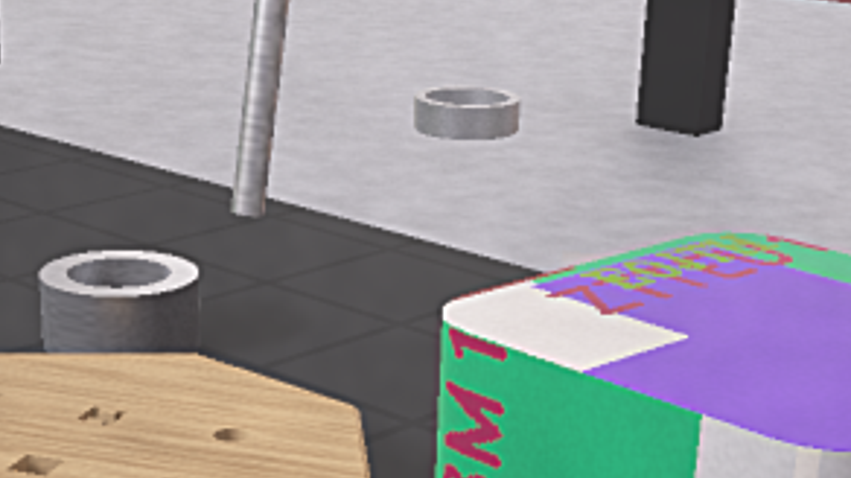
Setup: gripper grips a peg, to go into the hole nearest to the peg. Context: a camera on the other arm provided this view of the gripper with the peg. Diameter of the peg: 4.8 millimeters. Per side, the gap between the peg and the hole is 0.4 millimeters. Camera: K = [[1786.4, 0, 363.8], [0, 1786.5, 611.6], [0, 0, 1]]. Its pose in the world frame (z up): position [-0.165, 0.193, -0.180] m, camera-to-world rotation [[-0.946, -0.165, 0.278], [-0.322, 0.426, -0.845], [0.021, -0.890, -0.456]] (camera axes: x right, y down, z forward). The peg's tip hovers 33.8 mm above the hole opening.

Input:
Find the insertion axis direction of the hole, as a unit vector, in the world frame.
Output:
[0.00, 0.00, -1.00]

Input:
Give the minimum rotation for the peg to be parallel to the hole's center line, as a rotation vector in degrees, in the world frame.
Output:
[-7, 5, 0]

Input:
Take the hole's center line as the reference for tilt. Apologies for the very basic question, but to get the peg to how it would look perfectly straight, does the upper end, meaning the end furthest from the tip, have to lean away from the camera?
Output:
No

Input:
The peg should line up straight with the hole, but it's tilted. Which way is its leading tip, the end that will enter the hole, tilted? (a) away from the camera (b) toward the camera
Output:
b

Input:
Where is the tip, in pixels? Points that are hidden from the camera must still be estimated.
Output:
(247, 213)

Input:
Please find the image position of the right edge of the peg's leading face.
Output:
(263, 215)

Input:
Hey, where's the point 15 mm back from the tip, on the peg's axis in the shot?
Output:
(259, 107)

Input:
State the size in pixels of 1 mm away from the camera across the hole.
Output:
2.4

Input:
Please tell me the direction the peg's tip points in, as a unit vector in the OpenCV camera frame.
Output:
[-0.14, 0.92, 0.37]

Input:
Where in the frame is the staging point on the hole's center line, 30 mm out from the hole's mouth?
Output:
(228, 241)

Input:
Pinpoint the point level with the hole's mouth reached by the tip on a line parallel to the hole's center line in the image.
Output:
(249, 431)
